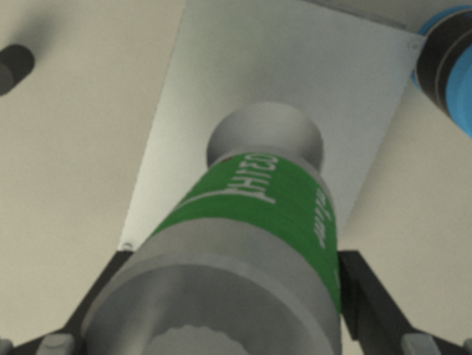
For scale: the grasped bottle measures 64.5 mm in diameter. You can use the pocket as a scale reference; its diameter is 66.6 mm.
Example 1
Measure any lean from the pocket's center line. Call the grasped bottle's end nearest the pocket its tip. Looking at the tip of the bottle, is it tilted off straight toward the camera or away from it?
Away
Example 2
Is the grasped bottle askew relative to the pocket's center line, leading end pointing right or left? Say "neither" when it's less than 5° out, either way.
Right
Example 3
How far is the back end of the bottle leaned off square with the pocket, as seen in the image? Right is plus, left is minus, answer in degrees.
-10°
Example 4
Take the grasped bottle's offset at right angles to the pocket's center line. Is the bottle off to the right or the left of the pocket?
It's off to the left.
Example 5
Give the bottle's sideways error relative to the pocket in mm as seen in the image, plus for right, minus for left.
-5.4 mm
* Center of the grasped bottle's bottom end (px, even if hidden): [263, 214]
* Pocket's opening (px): [265, 157]
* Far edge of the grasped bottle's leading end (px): [270, 279]
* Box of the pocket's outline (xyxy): [206, 102, 325, 207]
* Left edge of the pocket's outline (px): [206, 166]
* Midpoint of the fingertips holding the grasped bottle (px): [237, 277]
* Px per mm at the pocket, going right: 1.8
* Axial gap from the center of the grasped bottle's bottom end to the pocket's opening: 49.8 mm
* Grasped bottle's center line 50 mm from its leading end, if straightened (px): [276, 303]
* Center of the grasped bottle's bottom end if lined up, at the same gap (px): [275, 213]
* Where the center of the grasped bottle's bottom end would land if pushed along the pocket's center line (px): [255, 157]
